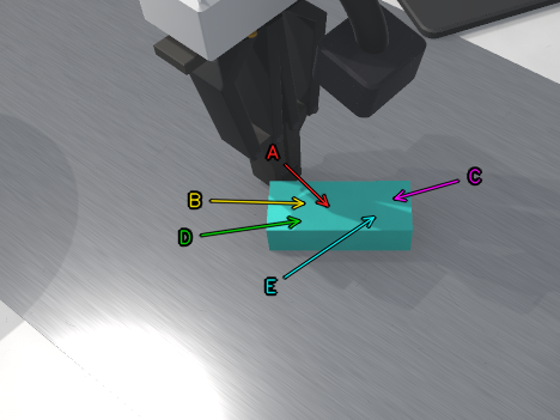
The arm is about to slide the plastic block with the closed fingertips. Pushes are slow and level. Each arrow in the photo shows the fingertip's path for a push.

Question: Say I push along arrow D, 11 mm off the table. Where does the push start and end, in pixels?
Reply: From (201, 235) to (298, 221)

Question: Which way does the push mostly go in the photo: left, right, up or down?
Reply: right

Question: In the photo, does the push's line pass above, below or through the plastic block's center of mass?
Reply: Through it

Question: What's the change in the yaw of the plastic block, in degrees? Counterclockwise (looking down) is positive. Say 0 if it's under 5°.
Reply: 0
